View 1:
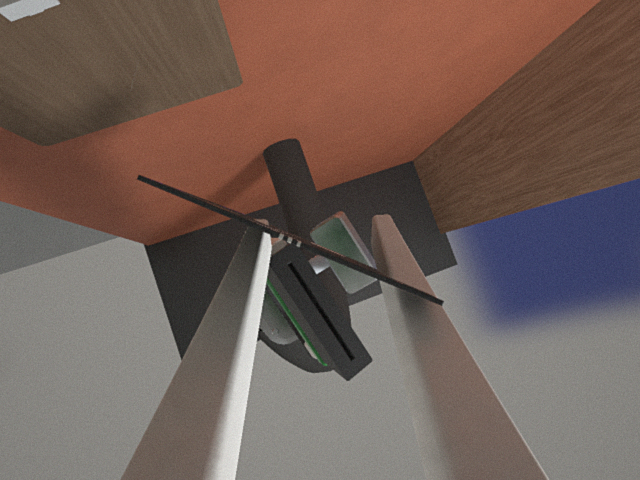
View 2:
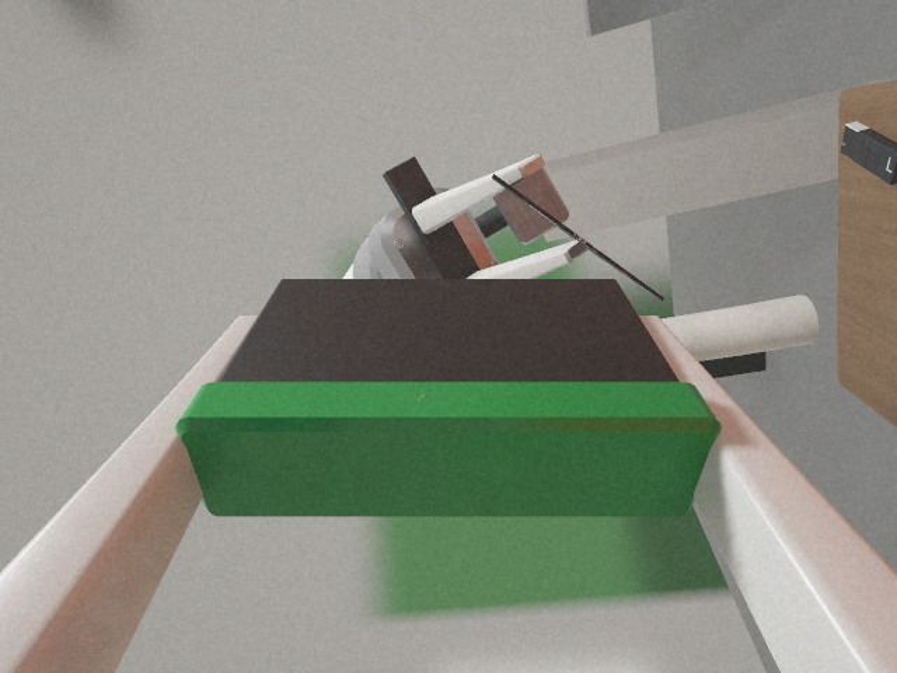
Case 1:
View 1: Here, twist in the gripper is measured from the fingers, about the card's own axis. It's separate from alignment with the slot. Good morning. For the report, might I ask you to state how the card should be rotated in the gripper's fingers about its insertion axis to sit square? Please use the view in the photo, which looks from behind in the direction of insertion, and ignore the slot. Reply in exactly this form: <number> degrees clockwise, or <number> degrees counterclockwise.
25 degrees counterclockwise
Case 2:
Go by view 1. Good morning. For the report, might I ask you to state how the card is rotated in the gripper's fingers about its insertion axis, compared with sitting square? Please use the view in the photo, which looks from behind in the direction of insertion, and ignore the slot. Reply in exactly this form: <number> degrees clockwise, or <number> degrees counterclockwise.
25 degrees clockwise
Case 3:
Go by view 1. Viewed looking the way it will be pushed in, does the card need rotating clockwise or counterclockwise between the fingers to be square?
counterclockwise
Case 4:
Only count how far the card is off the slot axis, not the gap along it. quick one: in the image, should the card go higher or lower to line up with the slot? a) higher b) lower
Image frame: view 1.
b
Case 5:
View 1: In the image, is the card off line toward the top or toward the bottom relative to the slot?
Toward the top
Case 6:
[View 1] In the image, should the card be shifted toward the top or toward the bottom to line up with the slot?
Toward the bottom
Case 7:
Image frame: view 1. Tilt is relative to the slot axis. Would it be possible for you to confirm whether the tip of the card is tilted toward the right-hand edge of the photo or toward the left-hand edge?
It is tilted toward the right-hand edge.
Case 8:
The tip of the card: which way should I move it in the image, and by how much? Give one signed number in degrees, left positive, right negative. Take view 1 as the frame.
16°
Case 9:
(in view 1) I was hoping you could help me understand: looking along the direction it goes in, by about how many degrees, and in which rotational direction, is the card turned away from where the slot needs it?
34° counterclockwise
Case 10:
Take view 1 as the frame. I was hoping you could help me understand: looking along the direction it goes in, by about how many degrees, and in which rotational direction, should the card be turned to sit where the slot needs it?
34° clockwise
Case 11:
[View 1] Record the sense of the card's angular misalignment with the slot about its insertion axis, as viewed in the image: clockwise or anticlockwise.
anticlockwise
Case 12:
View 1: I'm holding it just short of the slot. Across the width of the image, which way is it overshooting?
To the left.
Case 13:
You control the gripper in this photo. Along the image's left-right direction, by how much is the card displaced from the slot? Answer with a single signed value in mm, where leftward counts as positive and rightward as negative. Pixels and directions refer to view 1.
+13.7 mm
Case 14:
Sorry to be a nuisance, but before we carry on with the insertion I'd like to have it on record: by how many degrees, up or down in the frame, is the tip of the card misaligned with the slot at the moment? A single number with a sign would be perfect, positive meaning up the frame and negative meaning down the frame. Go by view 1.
+5°
